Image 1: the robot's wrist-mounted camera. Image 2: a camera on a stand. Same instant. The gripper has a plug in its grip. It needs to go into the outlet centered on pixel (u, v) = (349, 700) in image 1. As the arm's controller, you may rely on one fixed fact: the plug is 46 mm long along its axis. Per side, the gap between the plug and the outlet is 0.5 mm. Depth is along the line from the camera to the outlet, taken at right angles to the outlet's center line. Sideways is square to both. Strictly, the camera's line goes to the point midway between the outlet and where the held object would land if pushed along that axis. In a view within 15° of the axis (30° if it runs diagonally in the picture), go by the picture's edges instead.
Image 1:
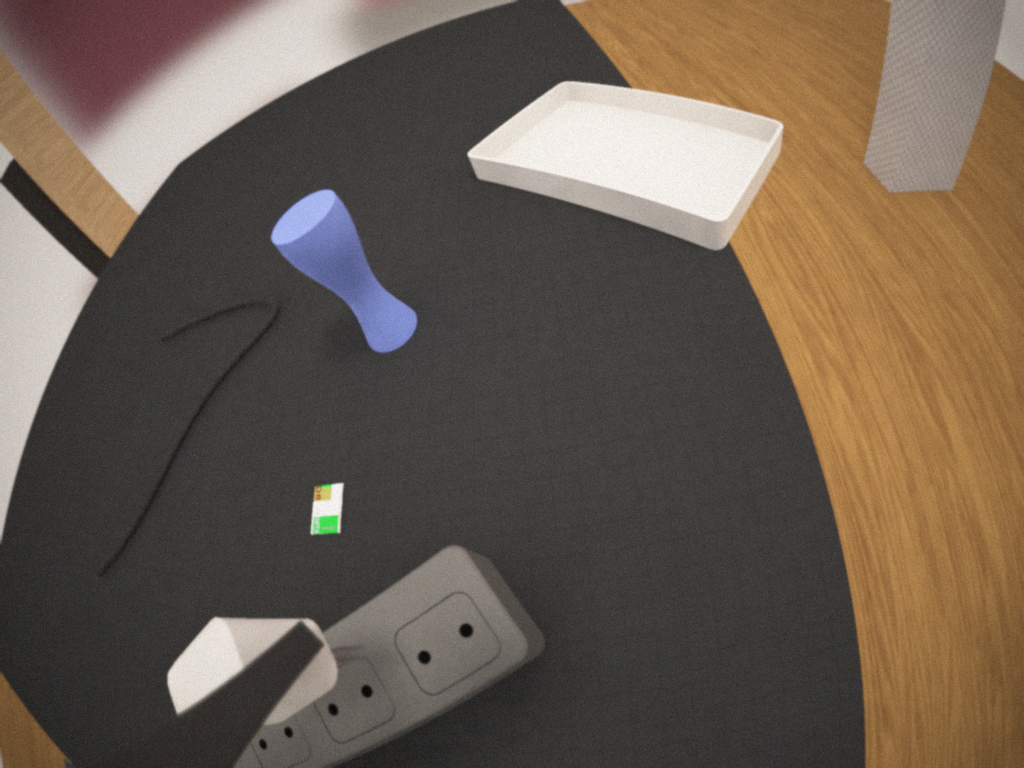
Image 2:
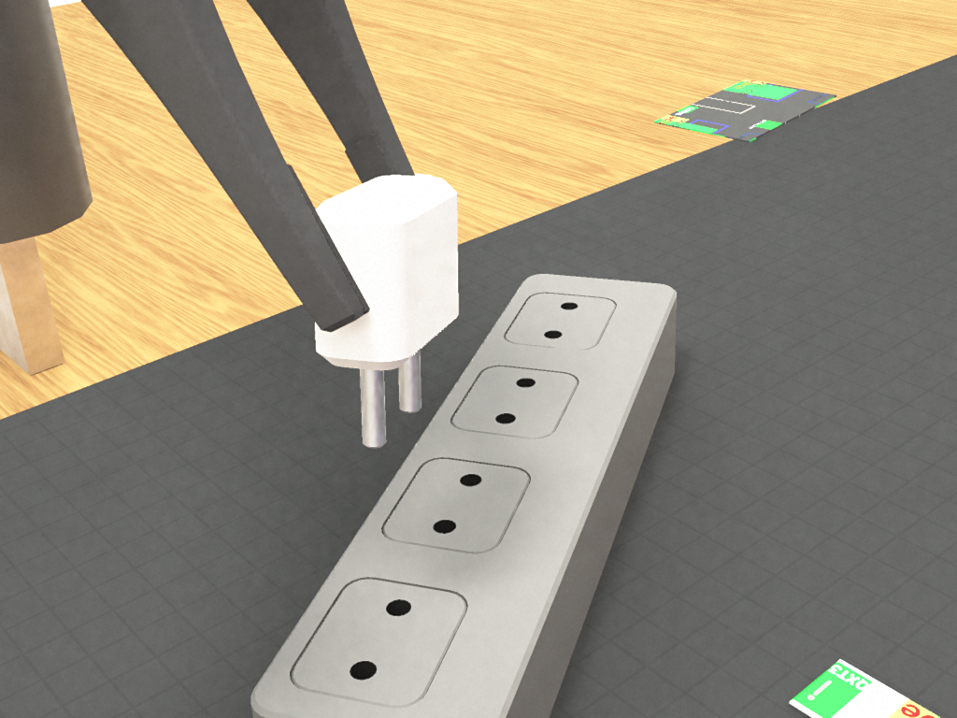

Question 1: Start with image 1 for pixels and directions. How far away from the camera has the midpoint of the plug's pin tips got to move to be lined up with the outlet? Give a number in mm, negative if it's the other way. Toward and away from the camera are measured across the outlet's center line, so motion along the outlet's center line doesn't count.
32.0
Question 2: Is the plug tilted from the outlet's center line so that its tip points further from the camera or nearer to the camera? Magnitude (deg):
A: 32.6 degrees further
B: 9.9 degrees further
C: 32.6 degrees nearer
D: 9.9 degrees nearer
D
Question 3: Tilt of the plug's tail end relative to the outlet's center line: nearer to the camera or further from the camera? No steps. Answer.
further
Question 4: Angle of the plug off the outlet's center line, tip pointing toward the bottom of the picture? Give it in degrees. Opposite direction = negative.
-3.9
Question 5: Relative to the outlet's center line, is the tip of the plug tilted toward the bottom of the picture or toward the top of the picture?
up
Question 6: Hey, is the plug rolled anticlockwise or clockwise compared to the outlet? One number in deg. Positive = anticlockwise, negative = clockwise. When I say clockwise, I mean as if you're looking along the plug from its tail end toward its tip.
0.6
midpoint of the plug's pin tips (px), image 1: (343, 666)
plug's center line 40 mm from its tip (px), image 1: (217, 680)
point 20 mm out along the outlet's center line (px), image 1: (316, 705)
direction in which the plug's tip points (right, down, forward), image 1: [0.41, 0.36, 0.84]
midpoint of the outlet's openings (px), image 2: (458, 502)
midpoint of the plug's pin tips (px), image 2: (393, 426)
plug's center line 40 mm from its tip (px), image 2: (387, 223)
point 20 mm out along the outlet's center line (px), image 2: (452, 429)
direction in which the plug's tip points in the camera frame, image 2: [0.01, 0.95, 0.32]
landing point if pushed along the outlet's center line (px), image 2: (410, 595)
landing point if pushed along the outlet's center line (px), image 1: (413, 660)
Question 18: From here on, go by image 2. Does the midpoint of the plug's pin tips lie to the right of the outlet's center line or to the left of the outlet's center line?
left
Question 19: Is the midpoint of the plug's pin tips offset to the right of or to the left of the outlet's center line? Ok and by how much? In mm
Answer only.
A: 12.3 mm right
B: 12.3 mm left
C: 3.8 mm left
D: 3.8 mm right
B
